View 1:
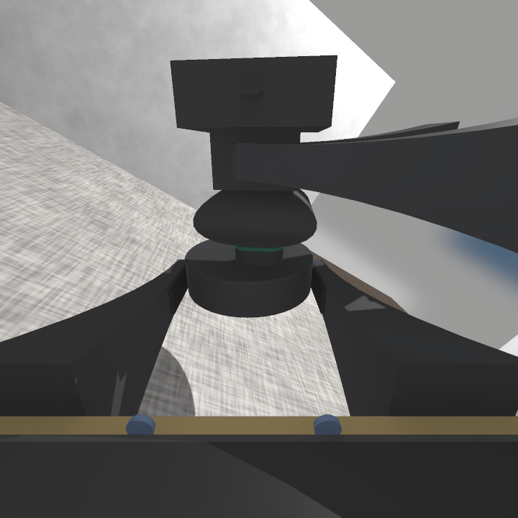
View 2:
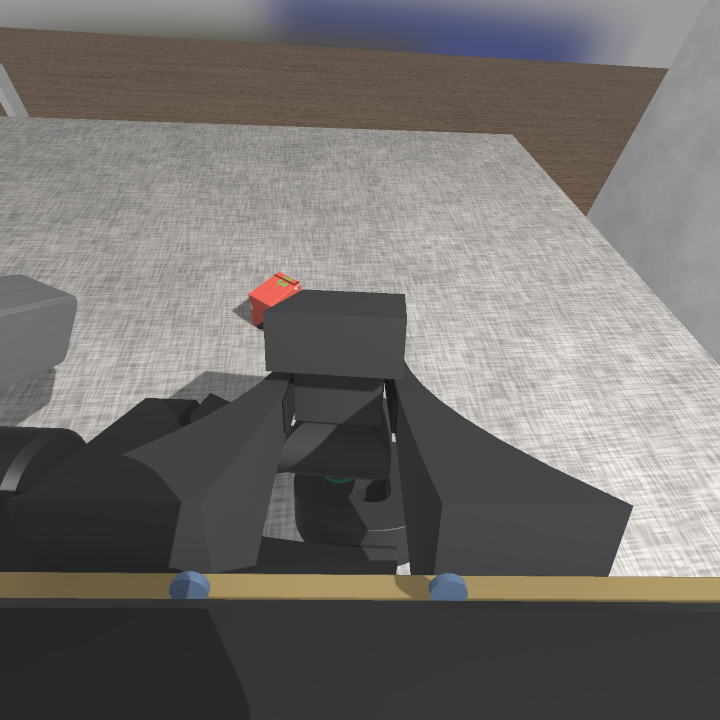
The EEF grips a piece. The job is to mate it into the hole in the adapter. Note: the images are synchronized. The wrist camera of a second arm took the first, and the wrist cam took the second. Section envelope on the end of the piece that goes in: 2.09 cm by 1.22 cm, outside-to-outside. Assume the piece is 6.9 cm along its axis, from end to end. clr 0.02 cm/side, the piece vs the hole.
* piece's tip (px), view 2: (341, 480)
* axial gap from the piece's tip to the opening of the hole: 1 mm
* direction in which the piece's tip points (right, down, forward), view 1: [0.00, 0.93, 0.38]
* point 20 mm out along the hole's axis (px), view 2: (373, 436)
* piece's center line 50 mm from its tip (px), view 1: (258, 134)
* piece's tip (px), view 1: (259, 260)

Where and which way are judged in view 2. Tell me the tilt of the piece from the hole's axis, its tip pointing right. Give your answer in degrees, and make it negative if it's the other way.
-1

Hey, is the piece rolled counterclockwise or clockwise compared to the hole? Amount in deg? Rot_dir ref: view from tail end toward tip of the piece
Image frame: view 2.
clockwise, 6°

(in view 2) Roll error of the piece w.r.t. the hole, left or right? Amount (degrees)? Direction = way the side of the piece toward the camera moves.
left, 6°

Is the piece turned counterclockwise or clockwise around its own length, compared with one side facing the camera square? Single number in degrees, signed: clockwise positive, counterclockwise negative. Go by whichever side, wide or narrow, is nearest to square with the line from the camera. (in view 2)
7
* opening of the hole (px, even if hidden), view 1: (258, 252)
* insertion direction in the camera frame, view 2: [-0.02, 0.95, 0.31]
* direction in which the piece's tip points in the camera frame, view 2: [-0.03, 0.95, 0.31]

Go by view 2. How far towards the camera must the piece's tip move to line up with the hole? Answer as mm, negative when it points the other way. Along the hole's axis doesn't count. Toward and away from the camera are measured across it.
0
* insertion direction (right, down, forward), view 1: [0.00, 0.92, 0.39]
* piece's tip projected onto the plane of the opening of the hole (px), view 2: (341, 482)
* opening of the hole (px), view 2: (371, 482)
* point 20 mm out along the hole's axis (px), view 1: (258, 210)
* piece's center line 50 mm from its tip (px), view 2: (344, 356)

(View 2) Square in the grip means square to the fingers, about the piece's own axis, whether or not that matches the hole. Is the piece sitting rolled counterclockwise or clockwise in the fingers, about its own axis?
clockwise
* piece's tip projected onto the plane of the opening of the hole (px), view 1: (259, 262)
